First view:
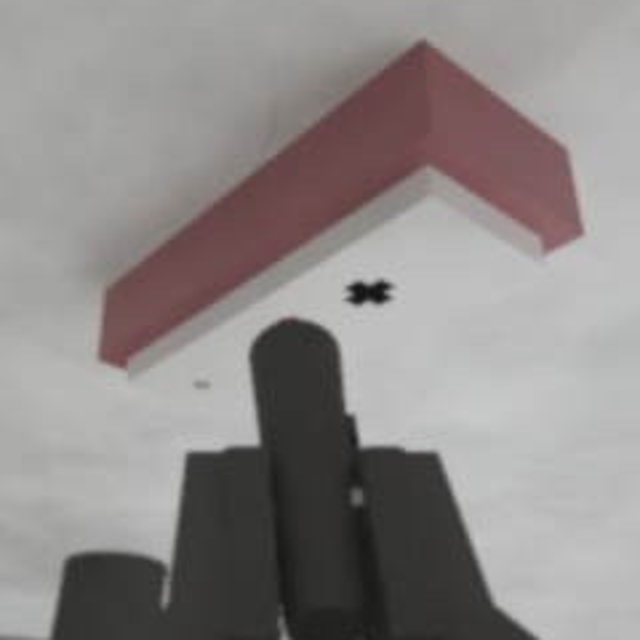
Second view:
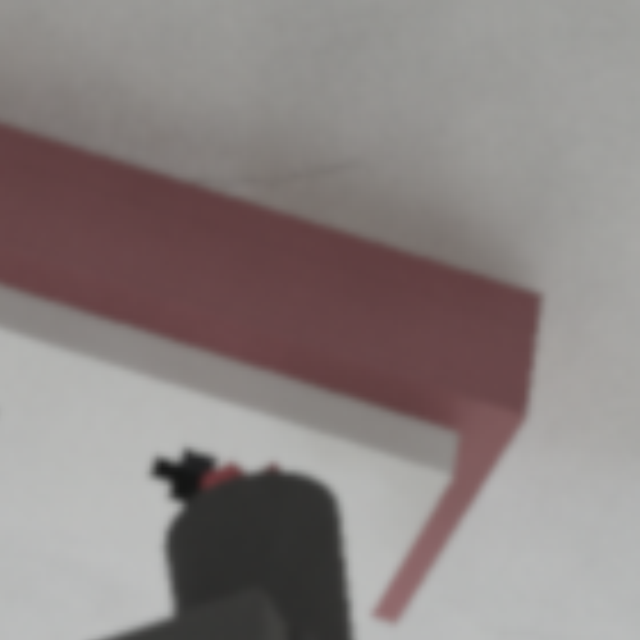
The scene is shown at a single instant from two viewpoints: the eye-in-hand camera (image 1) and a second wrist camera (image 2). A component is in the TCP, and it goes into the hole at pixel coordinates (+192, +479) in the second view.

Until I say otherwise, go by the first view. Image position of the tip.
[292, 335]
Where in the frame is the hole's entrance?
[368, 293]
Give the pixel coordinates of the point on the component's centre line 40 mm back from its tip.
[317, 558]
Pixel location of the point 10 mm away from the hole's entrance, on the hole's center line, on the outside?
[371, 340]
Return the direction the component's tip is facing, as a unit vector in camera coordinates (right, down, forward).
[0.00, -0.72, 0.69]
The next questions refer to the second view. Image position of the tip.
[246, 492]
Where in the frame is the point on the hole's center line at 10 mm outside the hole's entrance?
[171, 545]
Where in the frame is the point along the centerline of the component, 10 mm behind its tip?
[256, 572]
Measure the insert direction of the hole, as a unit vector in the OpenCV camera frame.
[0.28, -0.76, 0.59]
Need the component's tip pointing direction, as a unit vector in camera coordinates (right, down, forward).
[0.00, -0.72, 0.69]
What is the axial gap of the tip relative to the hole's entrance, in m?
0.0197 m
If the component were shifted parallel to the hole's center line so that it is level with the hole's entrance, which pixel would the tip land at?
[286, 348]
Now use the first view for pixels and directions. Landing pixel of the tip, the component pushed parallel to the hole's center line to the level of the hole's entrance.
[291, 233]
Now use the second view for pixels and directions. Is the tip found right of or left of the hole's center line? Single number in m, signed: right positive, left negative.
0.0056
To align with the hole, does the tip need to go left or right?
left
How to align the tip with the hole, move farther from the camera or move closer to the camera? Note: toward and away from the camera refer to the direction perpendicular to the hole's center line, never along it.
farther
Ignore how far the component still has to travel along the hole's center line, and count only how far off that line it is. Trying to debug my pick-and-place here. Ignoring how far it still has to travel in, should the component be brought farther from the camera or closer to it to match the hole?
Farther
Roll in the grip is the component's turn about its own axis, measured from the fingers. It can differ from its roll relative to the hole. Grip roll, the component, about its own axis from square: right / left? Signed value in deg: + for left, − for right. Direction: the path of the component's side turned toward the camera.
14
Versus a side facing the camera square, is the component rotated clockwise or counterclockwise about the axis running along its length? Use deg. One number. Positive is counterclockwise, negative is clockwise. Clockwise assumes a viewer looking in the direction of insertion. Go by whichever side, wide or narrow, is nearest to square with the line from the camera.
31
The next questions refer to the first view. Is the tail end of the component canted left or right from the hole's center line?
right
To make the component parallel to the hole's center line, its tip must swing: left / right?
right
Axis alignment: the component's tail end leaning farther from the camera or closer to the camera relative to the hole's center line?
closer
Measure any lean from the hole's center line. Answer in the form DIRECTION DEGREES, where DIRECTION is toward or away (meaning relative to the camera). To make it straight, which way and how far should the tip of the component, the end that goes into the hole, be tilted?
toward 17
